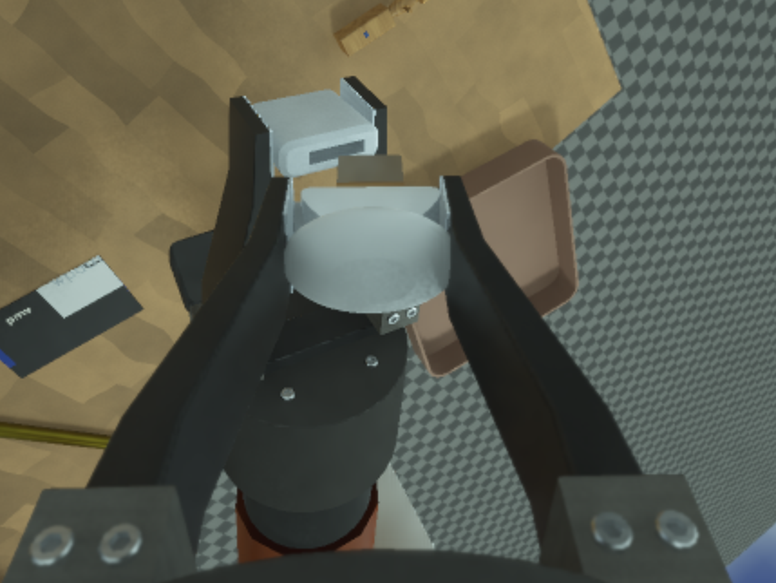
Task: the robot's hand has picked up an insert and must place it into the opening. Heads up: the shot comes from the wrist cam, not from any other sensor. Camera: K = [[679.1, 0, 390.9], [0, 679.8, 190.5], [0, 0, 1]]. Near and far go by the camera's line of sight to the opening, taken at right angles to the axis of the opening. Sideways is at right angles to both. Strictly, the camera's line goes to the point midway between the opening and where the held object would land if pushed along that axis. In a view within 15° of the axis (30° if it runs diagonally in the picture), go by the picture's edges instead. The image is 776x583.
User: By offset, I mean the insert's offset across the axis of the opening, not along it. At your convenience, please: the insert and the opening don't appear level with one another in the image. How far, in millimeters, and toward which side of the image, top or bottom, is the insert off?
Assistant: Toward the top, 5 mm
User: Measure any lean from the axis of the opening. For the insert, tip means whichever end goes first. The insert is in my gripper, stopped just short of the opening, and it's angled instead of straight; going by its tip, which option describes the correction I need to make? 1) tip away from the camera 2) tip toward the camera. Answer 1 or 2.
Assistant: 2
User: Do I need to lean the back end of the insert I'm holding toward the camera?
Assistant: No.
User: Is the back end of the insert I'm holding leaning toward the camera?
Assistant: Yes.
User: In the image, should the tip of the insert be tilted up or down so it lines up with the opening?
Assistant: down
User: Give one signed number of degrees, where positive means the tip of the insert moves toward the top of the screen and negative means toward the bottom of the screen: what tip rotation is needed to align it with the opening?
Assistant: -22
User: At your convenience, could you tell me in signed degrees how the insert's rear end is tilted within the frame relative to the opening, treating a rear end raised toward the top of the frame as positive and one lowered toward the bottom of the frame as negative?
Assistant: -22°
